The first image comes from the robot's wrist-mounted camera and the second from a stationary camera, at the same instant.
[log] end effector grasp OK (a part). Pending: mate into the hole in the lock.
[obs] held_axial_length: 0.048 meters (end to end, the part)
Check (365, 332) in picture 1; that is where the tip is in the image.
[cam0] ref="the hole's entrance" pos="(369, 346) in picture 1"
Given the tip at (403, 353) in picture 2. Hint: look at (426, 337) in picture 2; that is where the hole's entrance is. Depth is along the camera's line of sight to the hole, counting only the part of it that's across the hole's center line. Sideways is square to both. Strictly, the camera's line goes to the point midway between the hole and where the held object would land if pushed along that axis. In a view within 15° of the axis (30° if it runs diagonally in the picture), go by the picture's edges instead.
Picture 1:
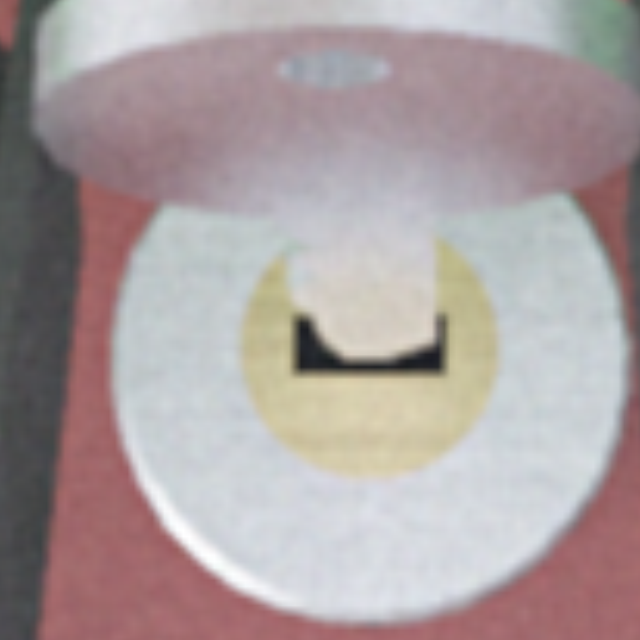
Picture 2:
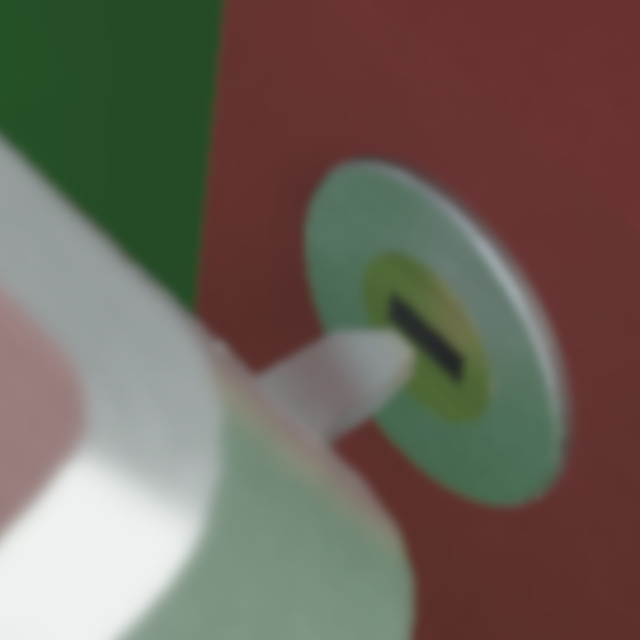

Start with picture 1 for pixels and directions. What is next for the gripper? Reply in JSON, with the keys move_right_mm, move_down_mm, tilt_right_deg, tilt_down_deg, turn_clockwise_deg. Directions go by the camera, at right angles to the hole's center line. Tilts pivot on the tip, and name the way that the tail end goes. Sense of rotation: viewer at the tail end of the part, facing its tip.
{"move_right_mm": 0.1, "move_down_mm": 0.1, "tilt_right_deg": 0, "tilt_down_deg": 0, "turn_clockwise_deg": 0}
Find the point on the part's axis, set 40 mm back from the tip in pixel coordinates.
(337, 52)
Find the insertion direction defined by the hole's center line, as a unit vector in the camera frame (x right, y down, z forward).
[0.07, 0.49, 0.87]
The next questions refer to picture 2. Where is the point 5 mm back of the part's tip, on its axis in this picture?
(345, 387)
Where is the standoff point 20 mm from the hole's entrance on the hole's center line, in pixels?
(194, 473)
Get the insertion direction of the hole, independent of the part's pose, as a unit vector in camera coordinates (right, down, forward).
[0.79, -0.40, 0.46]
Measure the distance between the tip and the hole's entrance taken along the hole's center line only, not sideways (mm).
2.2 mm
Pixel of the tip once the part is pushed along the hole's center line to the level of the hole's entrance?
(427, 339)
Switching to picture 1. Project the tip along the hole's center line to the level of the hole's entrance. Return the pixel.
(366, 343)
